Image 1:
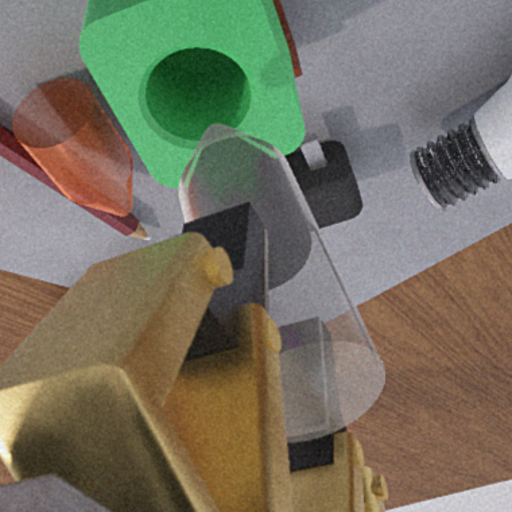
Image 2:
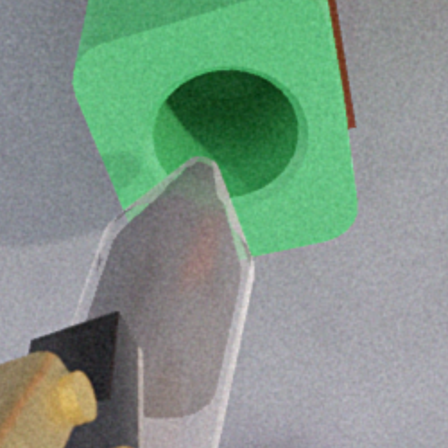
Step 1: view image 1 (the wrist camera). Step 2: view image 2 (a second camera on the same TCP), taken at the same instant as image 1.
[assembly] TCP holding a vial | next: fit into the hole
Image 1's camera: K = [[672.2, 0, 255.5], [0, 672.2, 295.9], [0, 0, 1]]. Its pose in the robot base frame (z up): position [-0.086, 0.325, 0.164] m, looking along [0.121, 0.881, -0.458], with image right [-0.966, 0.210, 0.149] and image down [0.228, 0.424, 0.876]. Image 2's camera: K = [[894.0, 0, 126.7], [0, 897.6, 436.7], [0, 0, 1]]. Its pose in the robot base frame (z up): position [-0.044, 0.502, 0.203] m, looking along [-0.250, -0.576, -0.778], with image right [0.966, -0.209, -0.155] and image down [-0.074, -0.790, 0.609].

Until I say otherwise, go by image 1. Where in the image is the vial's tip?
[216, 134]
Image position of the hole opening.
[198, 100]
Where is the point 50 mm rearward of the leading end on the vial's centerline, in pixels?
[265, 272]
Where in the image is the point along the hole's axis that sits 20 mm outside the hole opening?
[199, 149]
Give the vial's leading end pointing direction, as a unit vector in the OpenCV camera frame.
[-0.22, -0.68, 0.70]
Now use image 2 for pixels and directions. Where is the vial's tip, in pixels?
[201, 171]
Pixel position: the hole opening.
[224, 143]
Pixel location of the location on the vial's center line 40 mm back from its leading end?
[151, 351]
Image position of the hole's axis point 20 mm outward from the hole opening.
[224, 214]
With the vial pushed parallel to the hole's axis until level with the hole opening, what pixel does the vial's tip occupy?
[203, 131]
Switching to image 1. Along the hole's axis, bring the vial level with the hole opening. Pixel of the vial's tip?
[215, 107]
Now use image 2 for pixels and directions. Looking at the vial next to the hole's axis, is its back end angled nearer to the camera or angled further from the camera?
further
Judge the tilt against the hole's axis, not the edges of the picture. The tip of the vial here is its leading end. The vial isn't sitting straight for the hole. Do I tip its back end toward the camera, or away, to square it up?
Toward
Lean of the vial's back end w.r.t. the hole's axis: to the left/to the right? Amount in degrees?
left, 9°
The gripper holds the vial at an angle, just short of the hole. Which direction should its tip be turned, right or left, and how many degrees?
Left, 9 degrees
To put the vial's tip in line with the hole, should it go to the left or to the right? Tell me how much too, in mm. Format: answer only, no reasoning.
right, 4 mm
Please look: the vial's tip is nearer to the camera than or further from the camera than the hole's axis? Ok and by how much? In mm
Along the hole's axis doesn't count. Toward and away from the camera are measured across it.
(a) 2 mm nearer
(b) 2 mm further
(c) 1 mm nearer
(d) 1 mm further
a
